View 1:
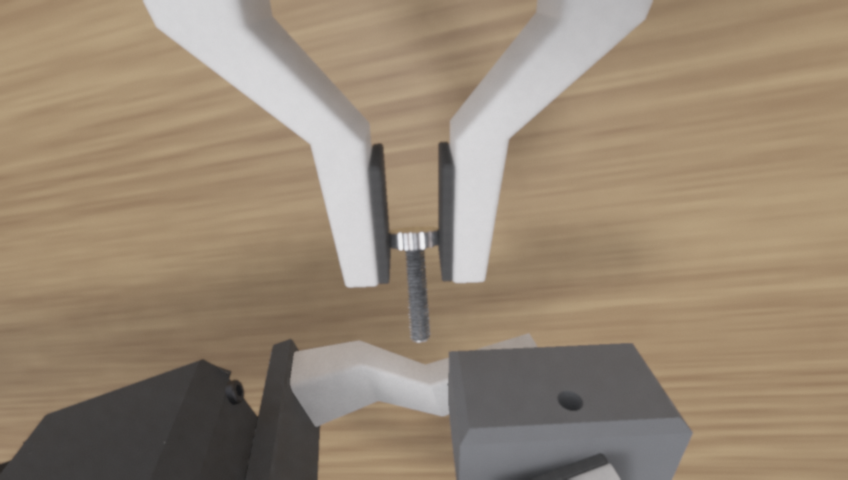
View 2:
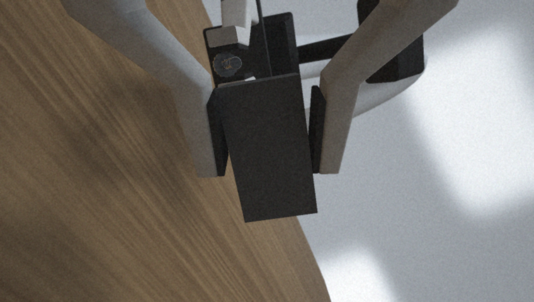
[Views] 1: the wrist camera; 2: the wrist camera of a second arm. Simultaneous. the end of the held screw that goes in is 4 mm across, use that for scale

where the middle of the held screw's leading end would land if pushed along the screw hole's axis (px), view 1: (421, 358)
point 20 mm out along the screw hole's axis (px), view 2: (283, 124)
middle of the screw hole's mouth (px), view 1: (570, 400)
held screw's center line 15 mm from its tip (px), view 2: (227, 64)
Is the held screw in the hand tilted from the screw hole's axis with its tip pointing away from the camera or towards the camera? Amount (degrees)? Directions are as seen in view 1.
19° towards
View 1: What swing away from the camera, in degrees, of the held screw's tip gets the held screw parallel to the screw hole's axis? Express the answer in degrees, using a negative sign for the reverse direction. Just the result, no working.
19
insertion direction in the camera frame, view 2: [-0.02, 0.32, -0.95]
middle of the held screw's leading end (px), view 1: (420, 338)
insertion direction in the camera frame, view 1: [0.01, 0.87, 0.49]
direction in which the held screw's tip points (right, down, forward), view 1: [0.06, 0.98, 0.17]
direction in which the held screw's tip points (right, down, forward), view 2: [0.32, 0.28, -0.91]
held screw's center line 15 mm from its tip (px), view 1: (415, 262)
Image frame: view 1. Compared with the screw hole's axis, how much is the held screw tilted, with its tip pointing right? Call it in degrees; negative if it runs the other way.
6
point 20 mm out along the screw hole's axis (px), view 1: (589, 310)
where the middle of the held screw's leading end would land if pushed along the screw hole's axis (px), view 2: (233, 63)
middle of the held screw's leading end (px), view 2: (235, 63)
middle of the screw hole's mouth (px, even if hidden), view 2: (284, 138)
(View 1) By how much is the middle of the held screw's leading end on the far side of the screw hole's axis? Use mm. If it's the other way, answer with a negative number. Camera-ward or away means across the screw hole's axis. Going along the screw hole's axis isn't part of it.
6
